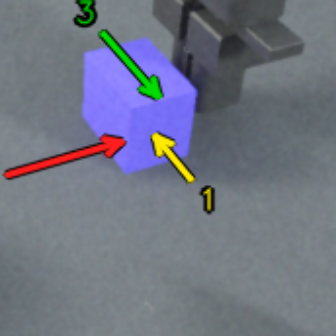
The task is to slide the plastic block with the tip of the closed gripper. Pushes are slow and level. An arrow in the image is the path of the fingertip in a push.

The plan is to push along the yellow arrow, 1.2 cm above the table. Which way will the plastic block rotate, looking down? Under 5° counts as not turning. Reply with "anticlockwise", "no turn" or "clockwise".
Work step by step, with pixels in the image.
The push goes from (190, 179) to (155, 136).
In the image, it goes mostly up.
The center of mass is at (136, 104). Projected to the push's height, it's at (135, 113).
The push's line passes through the center of mass.
Pushing up, through the center of mass, slides it with almost no turn.
Answer: no turn
